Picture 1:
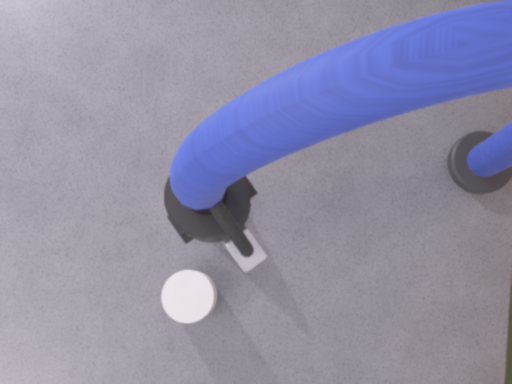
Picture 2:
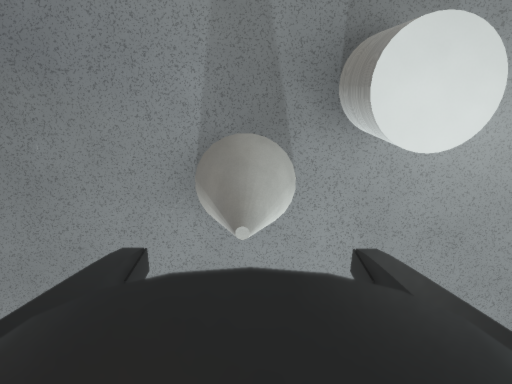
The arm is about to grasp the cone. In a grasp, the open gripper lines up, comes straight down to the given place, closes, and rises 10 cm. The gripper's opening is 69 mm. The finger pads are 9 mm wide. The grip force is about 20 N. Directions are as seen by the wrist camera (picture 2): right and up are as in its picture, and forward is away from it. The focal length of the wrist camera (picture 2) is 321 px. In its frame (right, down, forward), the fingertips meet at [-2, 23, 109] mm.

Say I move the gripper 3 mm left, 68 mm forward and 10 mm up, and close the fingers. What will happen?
It's held firmly, and lifts cleanly.
